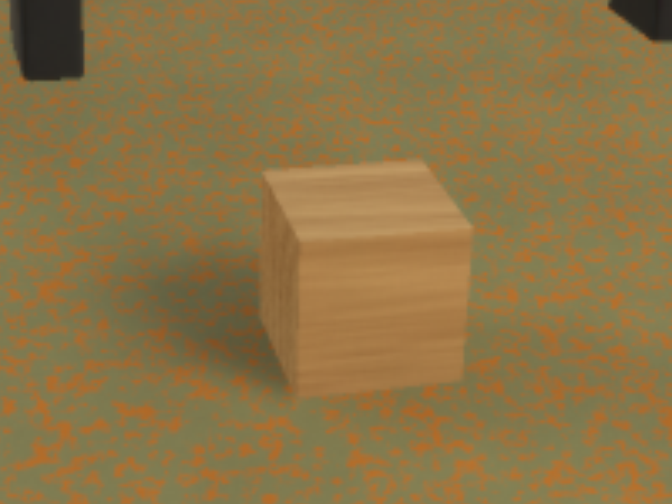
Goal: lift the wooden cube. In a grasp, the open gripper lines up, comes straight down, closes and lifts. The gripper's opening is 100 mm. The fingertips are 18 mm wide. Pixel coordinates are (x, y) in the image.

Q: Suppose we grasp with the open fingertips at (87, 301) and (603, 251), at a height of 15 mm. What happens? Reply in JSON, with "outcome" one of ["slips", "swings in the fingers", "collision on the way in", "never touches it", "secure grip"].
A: {"outcome": "secure grip"}
